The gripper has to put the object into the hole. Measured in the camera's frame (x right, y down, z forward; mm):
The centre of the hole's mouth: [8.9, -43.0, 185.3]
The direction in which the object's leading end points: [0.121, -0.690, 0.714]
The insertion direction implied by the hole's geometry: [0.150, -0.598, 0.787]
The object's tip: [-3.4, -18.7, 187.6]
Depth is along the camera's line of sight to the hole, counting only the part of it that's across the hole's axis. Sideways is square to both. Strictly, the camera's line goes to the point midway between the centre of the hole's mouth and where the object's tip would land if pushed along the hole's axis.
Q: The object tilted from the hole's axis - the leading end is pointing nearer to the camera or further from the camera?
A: Nearer
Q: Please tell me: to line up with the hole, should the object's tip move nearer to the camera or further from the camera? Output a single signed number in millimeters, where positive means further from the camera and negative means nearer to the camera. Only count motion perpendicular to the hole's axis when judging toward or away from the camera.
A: -22.6
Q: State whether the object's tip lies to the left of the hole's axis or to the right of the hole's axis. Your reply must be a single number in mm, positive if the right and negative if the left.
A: -4.8
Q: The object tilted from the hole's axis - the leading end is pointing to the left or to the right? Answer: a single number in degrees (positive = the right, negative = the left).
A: -3.2
